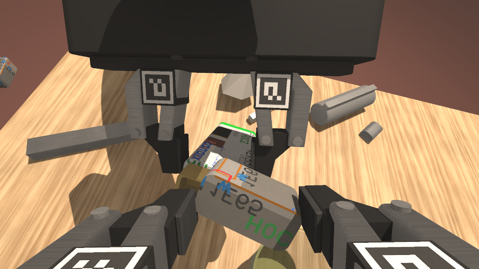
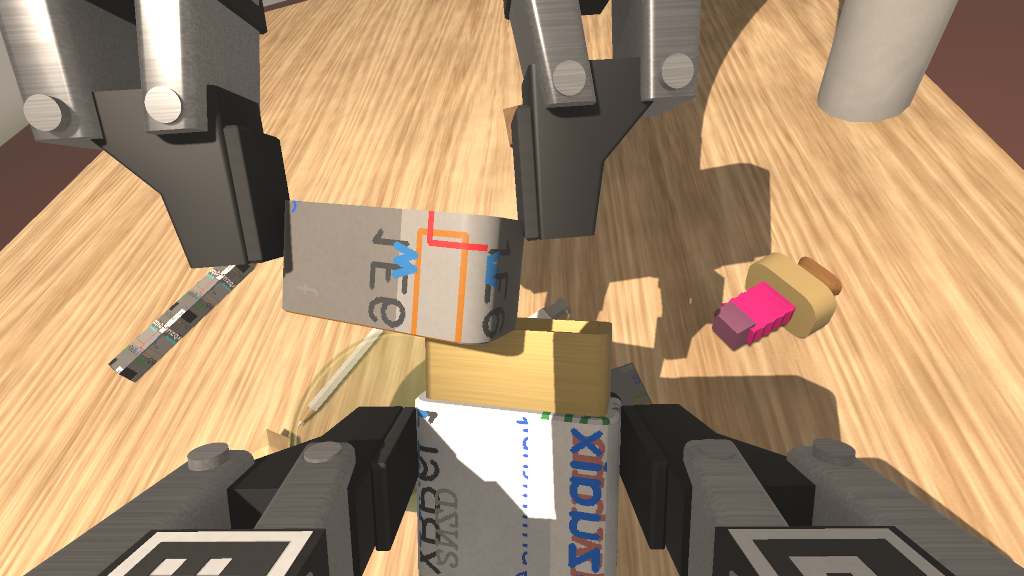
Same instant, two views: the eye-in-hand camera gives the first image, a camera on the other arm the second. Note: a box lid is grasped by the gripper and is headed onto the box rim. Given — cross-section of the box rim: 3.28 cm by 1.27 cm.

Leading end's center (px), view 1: [251, 189]
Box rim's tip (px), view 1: [208, 196]
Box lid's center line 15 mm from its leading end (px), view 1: [246, 208]
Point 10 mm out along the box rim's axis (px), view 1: [202, 208]
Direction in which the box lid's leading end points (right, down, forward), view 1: [0.19, -0.23, 0.95]
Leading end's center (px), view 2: [399, 318]
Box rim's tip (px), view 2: [518, 323]
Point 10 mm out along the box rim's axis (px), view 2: [519, 268]
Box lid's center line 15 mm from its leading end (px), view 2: [404, 229]
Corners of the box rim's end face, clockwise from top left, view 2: [420, 324], [449, 313], [612, 321], [608, 335]
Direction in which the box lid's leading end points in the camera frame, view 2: [-0.09, 0.99, 0.12]
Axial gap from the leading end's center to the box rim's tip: 0.0018 m
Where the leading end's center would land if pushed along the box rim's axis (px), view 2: [399, 329]
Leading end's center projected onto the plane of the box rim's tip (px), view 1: [252, 187]
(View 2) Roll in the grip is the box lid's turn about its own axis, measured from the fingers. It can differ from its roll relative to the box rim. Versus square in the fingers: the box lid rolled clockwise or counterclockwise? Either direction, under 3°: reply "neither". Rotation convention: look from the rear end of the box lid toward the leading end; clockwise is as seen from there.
Clockwise
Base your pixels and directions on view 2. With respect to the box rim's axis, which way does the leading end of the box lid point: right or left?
Left
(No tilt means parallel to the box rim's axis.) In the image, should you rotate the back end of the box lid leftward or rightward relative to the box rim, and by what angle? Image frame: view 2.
Leftward, 5°
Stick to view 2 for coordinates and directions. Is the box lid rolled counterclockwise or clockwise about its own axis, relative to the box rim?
Clockwise
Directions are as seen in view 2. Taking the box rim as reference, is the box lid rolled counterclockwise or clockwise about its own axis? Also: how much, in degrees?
Clockwise, 5°
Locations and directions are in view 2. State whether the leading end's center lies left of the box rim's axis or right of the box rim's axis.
Left
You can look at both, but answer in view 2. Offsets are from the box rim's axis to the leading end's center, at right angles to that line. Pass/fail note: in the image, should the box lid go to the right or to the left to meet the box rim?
To the right
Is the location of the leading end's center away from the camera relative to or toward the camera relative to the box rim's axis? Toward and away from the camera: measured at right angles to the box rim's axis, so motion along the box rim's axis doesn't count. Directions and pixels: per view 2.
Toward
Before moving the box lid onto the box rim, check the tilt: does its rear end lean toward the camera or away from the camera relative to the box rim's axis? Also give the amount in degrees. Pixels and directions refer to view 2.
Toward, 2°
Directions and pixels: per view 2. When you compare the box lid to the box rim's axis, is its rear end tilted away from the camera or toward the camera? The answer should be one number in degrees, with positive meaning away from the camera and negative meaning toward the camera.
-2
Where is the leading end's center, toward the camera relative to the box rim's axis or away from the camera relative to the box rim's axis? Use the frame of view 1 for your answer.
Toward
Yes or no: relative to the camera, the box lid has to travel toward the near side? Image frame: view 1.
No
